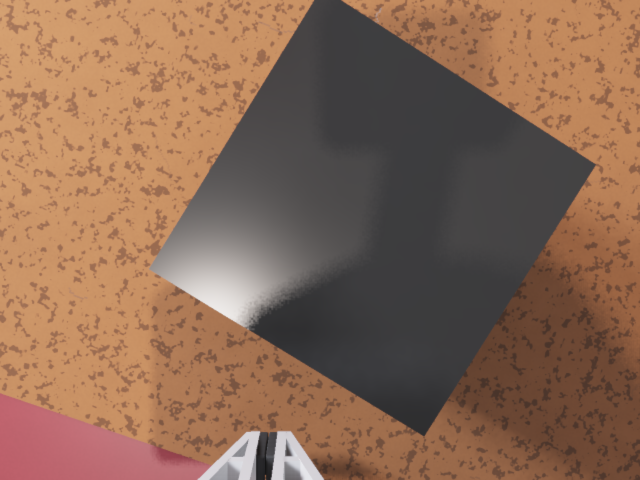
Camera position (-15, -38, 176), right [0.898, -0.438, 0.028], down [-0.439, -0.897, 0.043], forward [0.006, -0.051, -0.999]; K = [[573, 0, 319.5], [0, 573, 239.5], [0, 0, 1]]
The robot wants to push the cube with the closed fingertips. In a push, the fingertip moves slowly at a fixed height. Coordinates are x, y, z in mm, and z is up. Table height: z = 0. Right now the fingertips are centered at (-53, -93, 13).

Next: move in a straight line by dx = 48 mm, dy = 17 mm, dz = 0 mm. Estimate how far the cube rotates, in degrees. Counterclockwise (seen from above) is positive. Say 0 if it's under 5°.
25

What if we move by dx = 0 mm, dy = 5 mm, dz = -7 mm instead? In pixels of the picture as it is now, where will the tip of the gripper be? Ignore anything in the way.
(263, 419)
